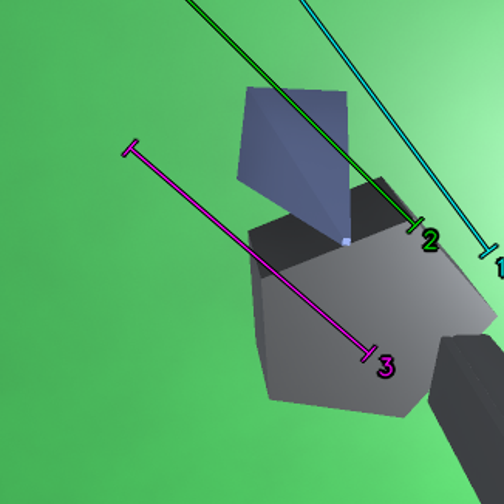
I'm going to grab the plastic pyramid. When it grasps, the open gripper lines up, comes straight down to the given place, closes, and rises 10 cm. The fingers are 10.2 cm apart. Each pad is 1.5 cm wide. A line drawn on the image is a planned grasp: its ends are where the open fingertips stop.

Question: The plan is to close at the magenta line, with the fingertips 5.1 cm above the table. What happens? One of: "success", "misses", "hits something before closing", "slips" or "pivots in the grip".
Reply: misses
